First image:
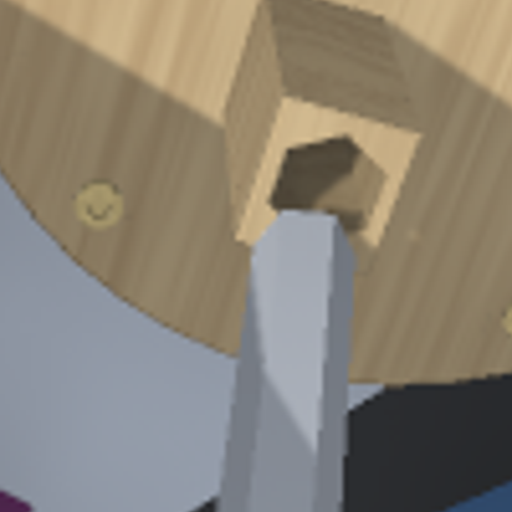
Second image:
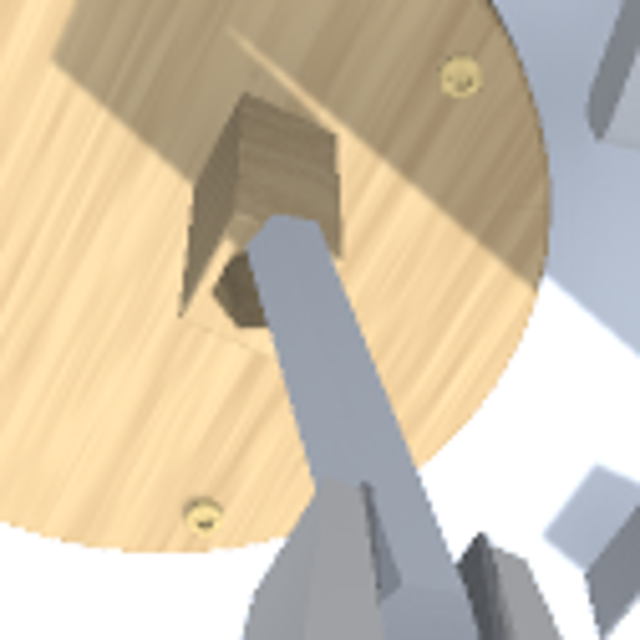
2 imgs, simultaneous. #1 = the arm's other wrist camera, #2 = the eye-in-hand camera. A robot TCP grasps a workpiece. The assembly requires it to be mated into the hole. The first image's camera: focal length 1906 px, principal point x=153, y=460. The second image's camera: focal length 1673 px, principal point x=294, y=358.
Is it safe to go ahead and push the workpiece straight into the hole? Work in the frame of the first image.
Not yet. Tilt the workpiece's back end 8° to the right and 5° toward the viewer, pivoting on its leading end. Twist it 17° anticlockwise, as seen from its back end. Shift the workpiece 3 mm to the right and 5 mm toward the viewer. Then guide it straight in.
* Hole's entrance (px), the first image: x=328, y=190
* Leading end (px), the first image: x=304, y=250
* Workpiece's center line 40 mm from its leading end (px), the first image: x=279, y=506
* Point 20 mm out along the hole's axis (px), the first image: x=346, y=280
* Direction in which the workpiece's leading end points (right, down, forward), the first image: [0.11, -0.60, 0.79]
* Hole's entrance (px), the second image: x=260, y=290
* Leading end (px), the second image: x=287, y=252
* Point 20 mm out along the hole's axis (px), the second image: x=257, y=382
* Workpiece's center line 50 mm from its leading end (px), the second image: x=362, y=471
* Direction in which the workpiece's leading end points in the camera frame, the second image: [-0.13, -0.43, 0.89]
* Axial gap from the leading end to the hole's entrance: 1 mm
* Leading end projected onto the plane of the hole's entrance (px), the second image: x=287, y=249
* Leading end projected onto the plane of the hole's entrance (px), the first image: x=303, y=246
